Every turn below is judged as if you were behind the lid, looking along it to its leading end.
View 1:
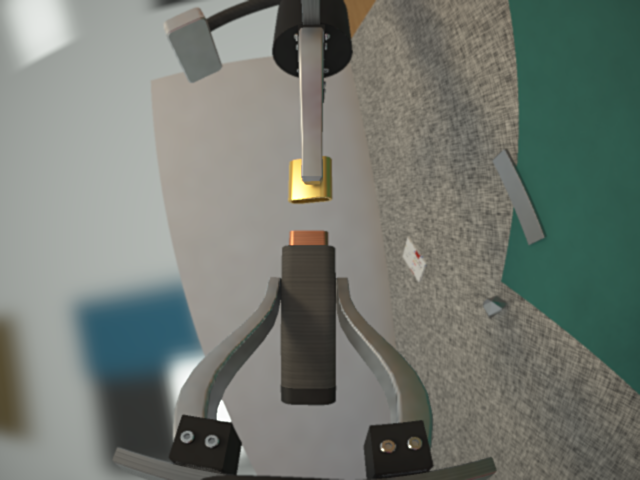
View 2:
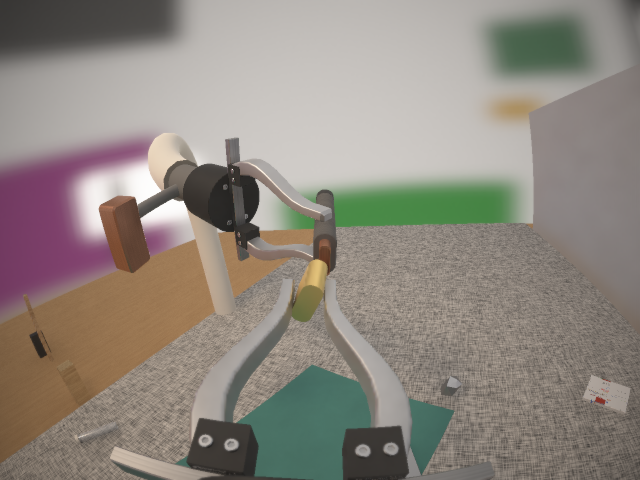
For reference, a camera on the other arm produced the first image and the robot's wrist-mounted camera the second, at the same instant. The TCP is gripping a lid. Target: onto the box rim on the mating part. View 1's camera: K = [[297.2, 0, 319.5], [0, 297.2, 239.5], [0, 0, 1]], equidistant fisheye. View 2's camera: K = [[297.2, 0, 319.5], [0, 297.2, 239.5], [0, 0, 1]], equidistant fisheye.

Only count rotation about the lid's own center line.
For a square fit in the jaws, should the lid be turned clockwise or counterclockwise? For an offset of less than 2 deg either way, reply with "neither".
counterclockwise
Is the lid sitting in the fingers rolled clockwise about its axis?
yes
